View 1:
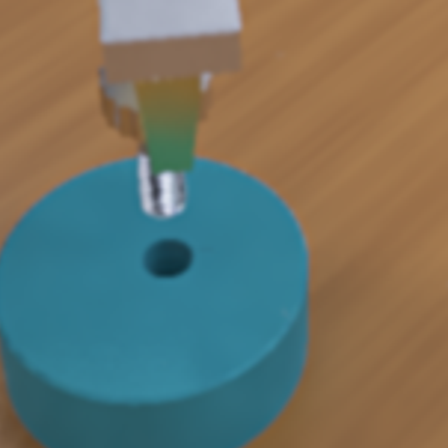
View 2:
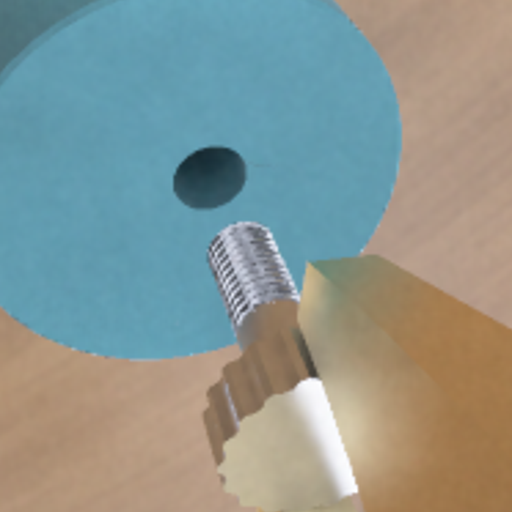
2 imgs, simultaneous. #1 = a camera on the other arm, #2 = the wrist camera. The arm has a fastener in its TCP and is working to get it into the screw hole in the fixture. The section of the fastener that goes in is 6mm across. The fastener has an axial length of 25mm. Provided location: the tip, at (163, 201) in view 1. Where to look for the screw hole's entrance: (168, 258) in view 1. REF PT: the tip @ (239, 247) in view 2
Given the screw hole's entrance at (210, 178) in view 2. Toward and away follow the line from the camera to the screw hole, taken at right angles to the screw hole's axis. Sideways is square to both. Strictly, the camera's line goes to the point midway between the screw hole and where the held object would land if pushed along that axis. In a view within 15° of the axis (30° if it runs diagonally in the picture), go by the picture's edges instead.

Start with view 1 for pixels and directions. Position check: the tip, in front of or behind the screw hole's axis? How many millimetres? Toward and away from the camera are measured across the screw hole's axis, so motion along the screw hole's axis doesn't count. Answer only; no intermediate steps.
Behind, 0.2 mm
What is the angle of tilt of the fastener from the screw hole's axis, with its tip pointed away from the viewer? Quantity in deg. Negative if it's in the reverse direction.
0
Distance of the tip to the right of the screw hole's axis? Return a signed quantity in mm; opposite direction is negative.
0.0
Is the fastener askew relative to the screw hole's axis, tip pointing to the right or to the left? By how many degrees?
0 degrees
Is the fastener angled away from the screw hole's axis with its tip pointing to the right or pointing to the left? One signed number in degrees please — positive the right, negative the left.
0
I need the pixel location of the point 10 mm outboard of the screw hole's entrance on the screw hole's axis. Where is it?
(164, 210)
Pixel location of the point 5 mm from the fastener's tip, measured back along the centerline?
(162, 177)
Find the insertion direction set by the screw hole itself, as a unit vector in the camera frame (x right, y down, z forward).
[-0.08, 0.79, 0.61]
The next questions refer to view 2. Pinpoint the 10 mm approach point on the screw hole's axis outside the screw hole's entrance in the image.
(235, 238)
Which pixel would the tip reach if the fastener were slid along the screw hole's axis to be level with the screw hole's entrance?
(210, 177)
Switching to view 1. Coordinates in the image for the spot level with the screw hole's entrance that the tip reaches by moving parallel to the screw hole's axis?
(167, 257)
